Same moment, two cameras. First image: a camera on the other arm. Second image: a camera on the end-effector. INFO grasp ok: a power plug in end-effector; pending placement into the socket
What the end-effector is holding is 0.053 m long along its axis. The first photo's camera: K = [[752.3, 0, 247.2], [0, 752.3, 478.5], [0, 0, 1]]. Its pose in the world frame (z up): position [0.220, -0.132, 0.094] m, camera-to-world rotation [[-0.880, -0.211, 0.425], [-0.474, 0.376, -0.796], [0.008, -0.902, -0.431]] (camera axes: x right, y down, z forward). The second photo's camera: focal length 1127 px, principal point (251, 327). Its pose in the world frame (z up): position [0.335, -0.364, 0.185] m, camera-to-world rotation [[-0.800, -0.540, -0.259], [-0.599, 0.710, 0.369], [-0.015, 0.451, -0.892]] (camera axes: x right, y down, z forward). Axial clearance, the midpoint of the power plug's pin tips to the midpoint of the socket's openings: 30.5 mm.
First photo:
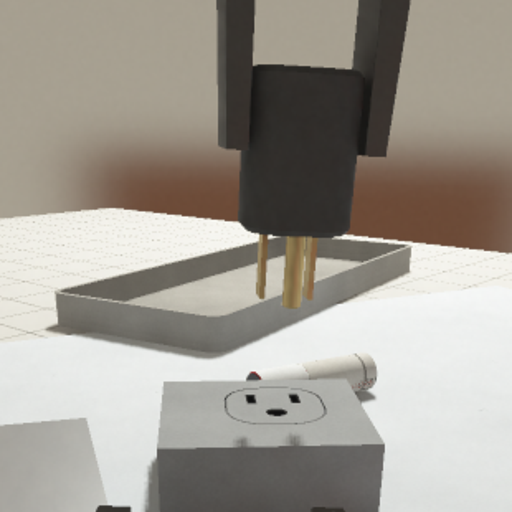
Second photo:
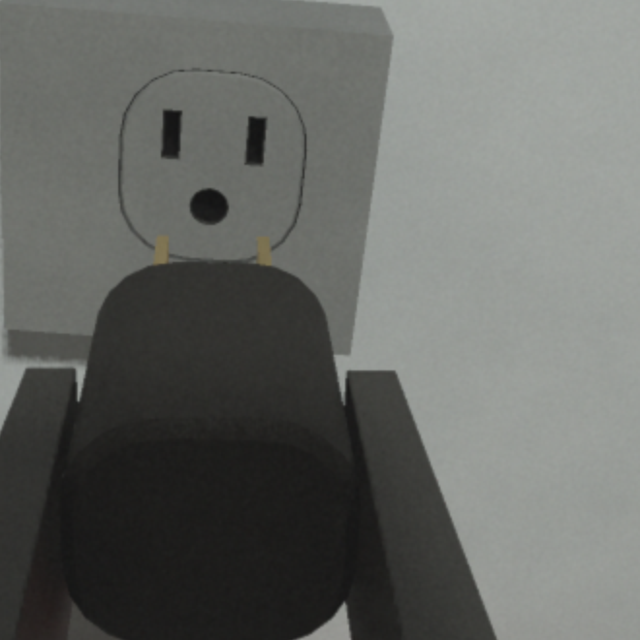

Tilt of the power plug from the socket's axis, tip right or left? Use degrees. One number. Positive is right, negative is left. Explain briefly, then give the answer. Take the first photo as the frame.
Tip at (287, 301)
50 mm back along its center line: (302, 84)
If it were straight, that would be at (293, 84)
The difference has a component of 9.1 px right
At about 4.34 px/mm, that's 9.1 / 4.34 = 2.1 mm
Its tail end leans asin(2.1 / 50) = 2° that way, so its tip points left
Final answer: -2
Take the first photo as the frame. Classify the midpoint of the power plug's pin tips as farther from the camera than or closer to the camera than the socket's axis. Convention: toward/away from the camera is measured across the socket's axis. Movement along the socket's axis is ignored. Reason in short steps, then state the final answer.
The first photo: tip at (287, 301), socket at (274, 404)
The second photo: tip at (212, 293), socket at (211, 170)
Let g be the gap along the axis, d the offset away from the first photo's camera, and s the offset to the right in the first photo
s ≈ 2.7 mm
In the first photo it looks 26.6 mm out along the axis: 0.94 g + 0.34 d = 26.6
In the second photo it looks 15.7 mm out along the axis: 0.33 g - 0.94 d + 0.04 s = 15.7
Solving: g = 30.4 mm, d = -5.9 mm
Final answer: Closer
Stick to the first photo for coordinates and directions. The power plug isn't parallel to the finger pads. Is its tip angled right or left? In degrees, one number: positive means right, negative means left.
0
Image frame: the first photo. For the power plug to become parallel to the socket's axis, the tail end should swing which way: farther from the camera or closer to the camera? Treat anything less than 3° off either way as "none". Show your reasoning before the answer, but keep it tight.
If it were straight, the power plug would be seen about 78° from end-on
It's seen about 78° from end-on
Its tail end leans 78 - 78 = 0°
Final answer: none
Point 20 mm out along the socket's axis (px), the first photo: (276, 335)
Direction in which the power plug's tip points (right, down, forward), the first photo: [-0.05, 0.90, 0.43]
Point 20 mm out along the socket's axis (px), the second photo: (204, 218)
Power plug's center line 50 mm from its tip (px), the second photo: (210, 528)
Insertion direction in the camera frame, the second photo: [0.02, -0.45, 0.89]
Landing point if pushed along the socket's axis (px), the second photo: (221, 209)
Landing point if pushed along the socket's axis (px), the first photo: (283, 412)
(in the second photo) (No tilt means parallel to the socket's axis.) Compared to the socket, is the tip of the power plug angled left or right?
Left.
